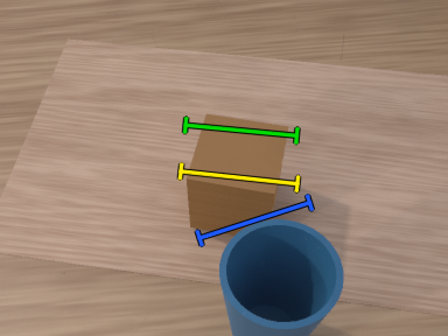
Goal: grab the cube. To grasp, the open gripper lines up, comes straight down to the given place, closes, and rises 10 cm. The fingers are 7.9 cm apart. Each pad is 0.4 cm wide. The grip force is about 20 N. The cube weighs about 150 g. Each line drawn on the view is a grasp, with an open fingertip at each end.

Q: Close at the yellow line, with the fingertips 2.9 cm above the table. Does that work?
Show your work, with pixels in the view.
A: Open fingertips: (180, 171) and (297, 183)
Way in: clear.
The fingers overlap it by 2.6 cm from their tips.
Width at the pads: 5.4 cm
Once gripped, the pads press on it about 5° from head-on.
Weight: about 150 g
Center of mass: (237, 179), 0.1 cm horizontally from the middle of where it's gripped
The pads can hold that.
Answer: Yes.
